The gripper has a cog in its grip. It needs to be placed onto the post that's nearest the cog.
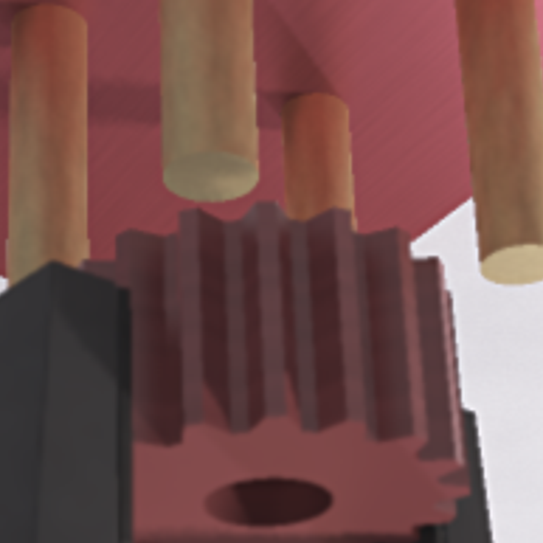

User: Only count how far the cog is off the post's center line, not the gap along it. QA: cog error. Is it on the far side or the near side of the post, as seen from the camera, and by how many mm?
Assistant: Near side, 3 mm

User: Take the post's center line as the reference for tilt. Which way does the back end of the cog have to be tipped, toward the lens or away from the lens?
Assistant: Away from the lens

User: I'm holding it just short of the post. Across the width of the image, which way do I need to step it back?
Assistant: To the left.

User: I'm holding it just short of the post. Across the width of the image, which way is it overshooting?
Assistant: To the right.

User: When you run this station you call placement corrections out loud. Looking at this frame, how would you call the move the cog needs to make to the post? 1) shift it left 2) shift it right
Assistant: 1
